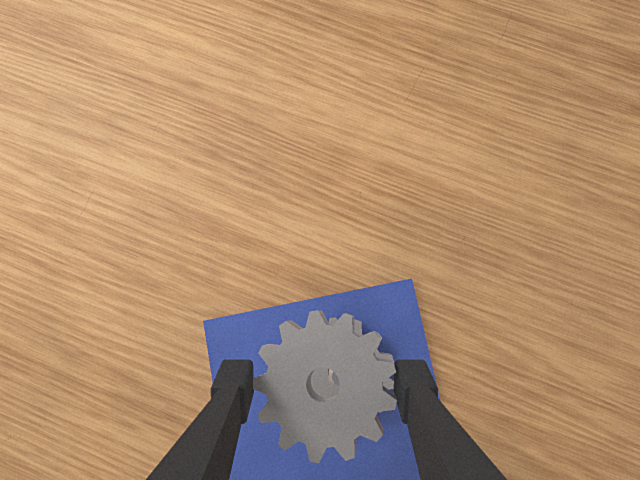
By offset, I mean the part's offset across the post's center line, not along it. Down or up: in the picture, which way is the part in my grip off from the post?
up

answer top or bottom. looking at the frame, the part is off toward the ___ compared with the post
top

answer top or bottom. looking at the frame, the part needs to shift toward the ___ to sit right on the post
bottom

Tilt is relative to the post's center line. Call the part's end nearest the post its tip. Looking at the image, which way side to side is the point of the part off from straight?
Right

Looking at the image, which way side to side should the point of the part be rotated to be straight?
Left

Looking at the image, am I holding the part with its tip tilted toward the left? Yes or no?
No

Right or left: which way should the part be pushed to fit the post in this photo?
It should be pushed to the right.
